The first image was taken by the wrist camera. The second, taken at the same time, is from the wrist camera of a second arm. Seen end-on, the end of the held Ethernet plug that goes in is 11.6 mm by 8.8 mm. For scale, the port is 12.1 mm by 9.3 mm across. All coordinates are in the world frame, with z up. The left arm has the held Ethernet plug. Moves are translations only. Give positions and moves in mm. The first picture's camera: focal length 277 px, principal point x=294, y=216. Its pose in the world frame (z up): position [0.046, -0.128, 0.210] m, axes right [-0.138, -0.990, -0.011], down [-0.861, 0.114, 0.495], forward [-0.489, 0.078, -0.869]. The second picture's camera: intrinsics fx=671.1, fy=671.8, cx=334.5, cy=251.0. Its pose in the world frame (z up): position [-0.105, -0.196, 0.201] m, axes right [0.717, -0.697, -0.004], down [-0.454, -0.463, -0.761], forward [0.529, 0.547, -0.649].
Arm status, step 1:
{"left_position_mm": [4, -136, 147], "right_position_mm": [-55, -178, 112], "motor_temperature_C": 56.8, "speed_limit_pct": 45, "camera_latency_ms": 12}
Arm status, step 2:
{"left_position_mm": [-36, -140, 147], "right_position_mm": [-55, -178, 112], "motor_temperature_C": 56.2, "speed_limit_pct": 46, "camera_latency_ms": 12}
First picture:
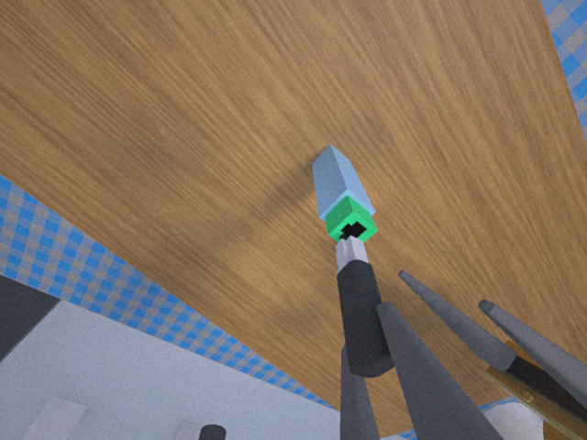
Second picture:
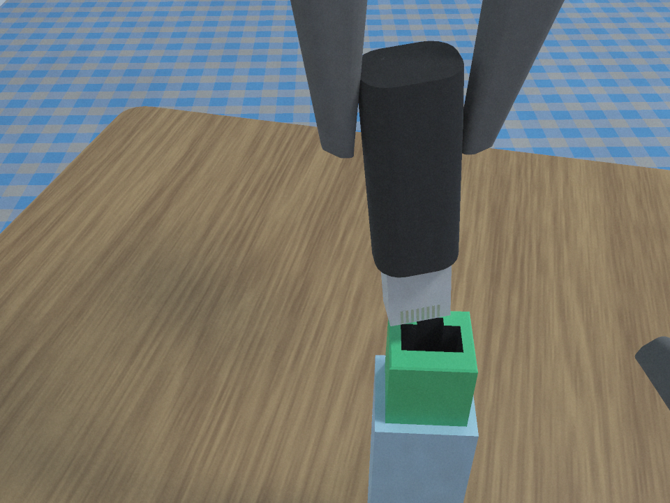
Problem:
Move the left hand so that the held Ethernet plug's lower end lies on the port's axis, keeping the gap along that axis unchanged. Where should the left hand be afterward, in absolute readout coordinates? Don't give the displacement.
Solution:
[-34, -143, 147]
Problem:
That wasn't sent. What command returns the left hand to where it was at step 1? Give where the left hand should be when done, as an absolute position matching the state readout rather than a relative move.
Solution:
[4, -136, 147]
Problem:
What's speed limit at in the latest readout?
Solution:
46%
